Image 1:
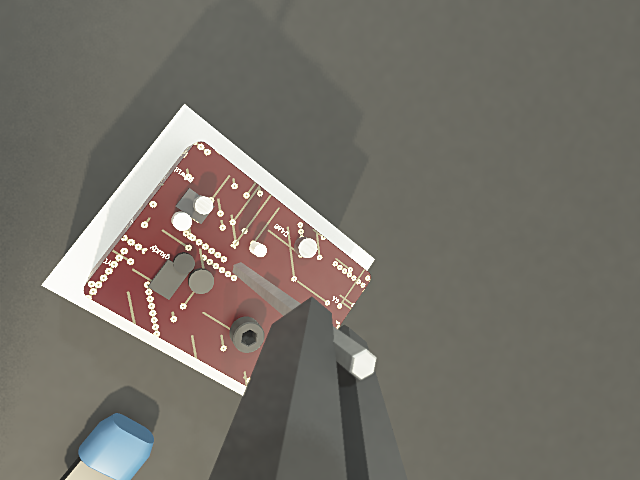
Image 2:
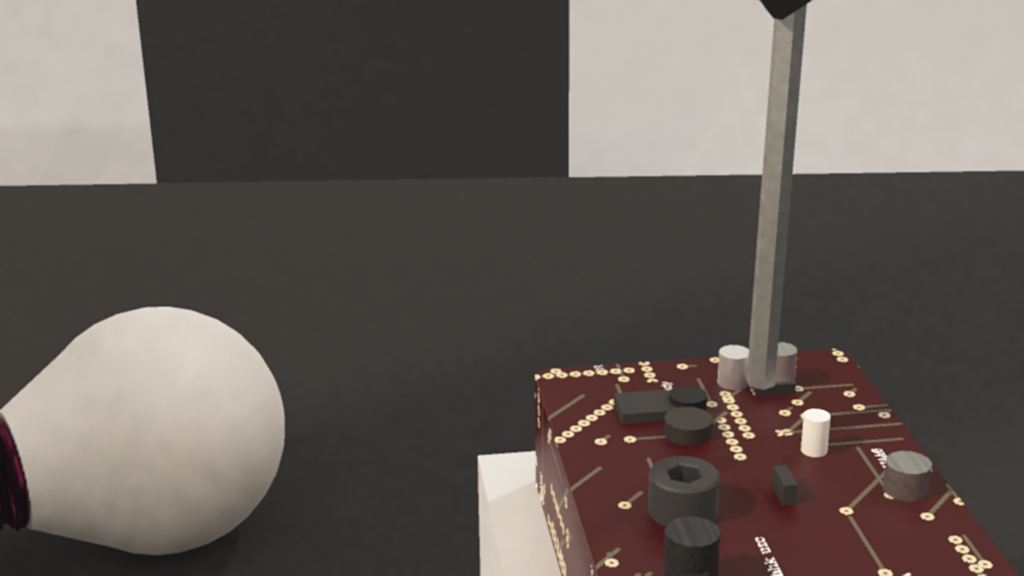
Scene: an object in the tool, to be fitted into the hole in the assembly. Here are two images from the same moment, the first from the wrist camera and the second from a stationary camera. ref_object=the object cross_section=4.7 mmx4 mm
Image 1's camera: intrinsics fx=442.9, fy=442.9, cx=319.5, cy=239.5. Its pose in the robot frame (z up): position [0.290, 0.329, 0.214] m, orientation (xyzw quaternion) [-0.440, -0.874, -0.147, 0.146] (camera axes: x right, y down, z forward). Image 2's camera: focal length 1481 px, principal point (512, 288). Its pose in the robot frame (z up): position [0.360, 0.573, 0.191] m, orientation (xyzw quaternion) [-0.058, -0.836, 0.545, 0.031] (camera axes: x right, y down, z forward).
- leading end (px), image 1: (239, 269)
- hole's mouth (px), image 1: (249, 337)
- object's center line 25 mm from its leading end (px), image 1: (261, 286)
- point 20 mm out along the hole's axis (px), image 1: (266, 360)
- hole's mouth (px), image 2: (684, 472)
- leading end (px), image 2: (760, 384)
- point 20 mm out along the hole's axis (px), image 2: (689, 352)
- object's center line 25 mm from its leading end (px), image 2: (772, 239)
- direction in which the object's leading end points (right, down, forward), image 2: [0.00, 0.92, 0.40]
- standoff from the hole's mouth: 4 mm
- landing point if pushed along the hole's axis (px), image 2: (758, 408)
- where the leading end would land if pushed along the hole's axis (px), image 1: (236, 266)
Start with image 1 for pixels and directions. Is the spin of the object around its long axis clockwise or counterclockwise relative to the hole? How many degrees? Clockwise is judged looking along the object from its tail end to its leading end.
4 deg clockwise
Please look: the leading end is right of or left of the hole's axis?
left
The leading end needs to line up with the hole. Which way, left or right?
right
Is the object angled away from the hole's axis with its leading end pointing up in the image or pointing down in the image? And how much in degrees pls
1 deg down
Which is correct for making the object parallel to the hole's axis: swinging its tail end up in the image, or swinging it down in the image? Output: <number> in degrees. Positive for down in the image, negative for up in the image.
1
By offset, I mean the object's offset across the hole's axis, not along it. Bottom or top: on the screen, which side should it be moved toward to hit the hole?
bottom
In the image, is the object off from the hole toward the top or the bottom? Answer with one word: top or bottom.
top
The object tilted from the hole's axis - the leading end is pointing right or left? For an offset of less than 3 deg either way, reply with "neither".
neither
